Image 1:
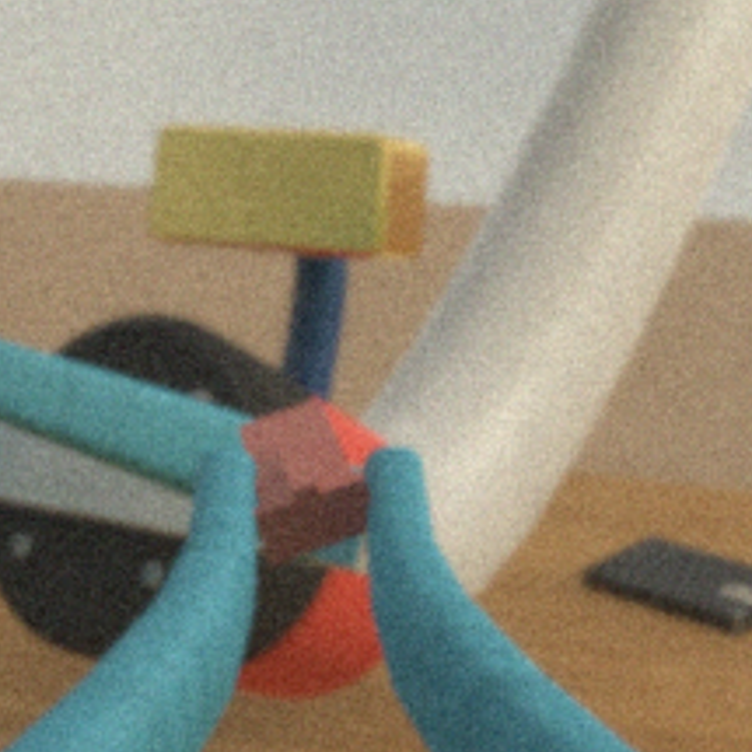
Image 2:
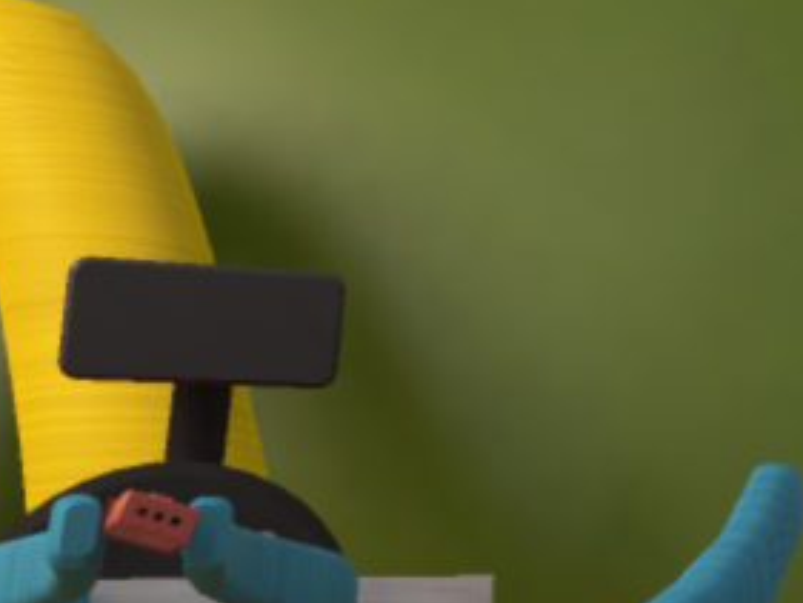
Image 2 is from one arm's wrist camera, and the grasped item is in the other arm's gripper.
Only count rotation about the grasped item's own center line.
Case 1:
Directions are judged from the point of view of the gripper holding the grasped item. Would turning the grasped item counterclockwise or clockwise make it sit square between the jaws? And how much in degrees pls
17° clockwise
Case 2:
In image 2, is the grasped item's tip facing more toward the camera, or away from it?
toward
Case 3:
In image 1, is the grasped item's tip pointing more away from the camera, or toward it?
away
